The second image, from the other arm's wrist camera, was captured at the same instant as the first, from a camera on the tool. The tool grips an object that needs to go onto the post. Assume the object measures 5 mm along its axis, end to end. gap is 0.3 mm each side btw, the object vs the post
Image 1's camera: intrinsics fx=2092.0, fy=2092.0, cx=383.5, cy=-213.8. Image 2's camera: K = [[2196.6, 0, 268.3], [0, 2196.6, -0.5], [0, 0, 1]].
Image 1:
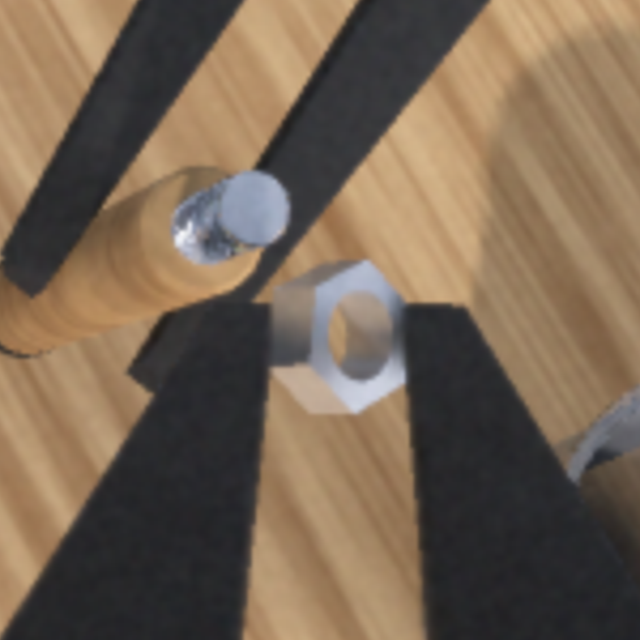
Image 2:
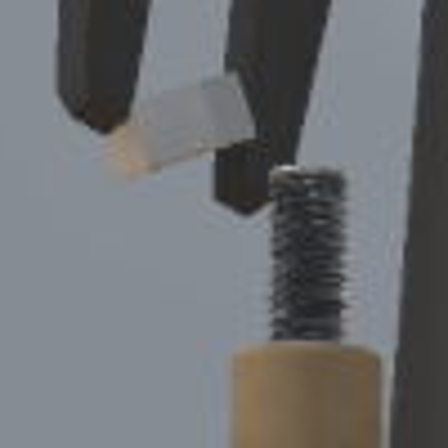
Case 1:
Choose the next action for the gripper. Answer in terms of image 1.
Swing the object's rear end 9° up in the image and 20° towards the camera, pivoting on its leading end. Shift the object 10.5 mm up in the image and 0.9 mm towards the camera. Then guide it straight on.
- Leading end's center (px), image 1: (314, 337)
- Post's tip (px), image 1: (254, 208)
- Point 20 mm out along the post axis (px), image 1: (348, 168)
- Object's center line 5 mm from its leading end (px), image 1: (360, 335)
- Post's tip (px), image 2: (308, 172)
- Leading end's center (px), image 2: (187, 159)
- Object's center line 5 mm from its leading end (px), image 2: (166, 95)
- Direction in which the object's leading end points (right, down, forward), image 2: [0.31, 0.95, -0.07]
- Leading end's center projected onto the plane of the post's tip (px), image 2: (186, 183)
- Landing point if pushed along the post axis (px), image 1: (306, 339)
